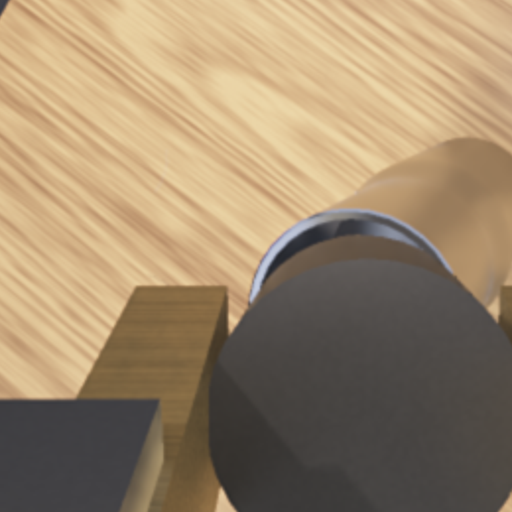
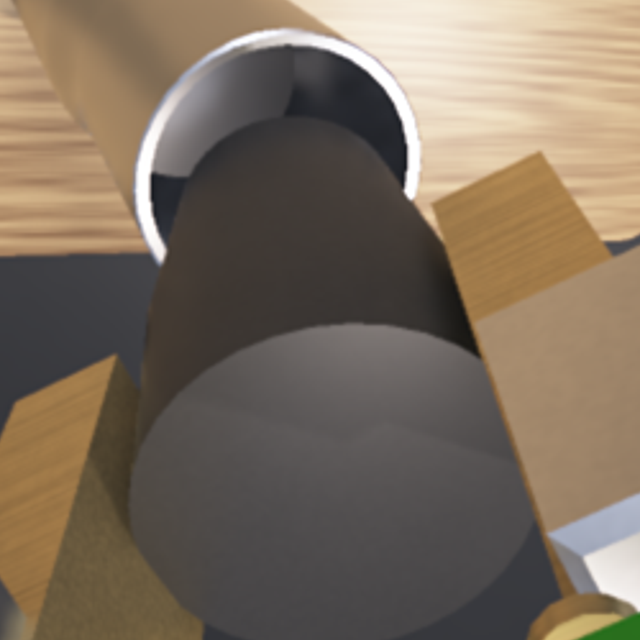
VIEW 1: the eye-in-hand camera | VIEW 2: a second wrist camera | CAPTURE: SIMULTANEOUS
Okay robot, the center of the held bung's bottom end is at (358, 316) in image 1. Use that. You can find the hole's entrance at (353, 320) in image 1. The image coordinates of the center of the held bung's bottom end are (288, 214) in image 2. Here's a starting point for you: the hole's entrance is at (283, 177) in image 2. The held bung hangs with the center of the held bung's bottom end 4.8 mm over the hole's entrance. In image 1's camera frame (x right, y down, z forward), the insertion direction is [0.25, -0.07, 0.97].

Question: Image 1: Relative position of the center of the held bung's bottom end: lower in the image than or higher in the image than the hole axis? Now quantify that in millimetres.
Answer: 1.9 mm higher

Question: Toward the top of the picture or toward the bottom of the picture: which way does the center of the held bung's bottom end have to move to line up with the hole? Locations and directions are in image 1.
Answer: down

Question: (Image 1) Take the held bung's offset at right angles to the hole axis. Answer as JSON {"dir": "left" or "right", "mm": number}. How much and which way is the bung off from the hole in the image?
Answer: {"dir": "right", "mm": 2.0}

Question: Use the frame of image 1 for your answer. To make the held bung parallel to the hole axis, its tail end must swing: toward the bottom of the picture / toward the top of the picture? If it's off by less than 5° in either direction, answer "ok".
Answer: ok

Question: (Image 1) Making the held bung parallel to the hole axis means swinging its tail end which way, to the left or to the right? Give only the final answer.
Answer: left

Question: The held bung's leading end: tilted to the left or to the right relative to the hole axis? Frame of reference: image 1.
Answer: left
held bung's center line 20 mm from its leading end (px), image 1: (362, 353)
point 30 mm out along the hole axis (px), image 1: (294, 381)
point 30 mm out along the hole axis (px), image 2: (380, 286)
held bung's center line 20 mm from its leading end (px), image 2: (307, 318)
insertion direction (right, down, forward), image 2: [-0.30, -0.27, 0.92]
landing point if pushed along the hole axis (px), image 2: (276, 199)
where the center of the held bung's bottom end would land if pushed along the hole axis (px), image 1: (365, 308)
